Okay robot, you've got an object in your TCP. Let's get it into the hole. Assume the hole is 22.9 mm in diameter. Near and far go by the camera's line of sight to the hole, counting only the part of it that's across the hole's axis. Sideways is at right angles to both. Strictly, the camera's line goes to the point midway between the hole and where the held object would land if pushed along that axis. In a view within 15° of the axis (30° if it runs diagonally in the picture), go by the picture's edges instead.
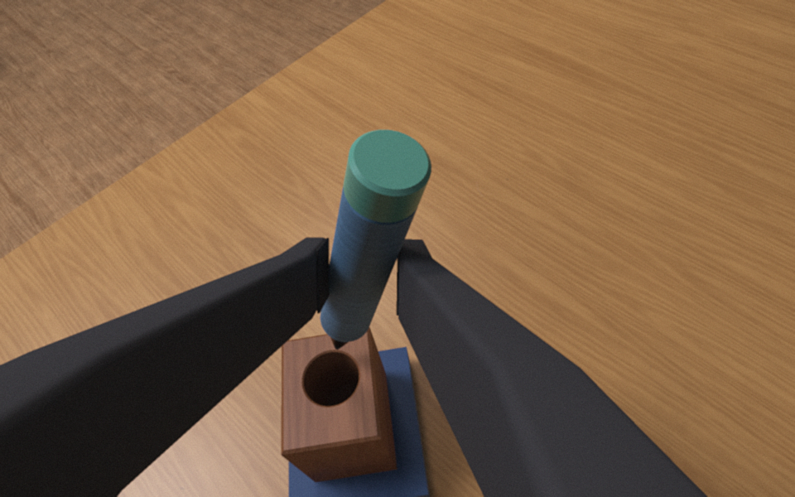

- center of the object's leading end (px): (337, 347)
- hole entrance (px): (331, 377)
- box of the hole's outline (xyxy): [303, 351, 358, 405]
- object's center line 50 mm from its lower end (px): (352, 295)
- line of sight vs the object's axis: 20°
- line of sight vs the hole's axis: 24°
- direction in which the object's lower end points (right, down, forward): [-0.19, 0.49, 0.85]
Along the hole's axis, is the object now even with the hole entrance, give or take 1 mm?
no
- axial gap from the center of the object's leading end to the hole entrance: 9.8 mm
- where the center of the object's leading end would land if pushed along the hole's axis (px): (341, 357)
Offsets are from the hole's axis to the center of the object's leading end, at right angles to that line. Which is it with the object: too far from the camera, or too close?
Too far from the camera, 5.4 mm.
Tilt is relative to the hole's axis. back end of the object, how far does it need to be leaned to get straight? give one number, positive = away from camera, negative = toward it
+13°
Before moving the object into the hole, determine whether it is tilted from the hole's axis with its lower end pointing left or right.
left
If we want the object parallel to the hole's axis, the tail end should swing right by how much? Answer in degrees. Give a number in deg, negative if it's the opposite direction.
-13
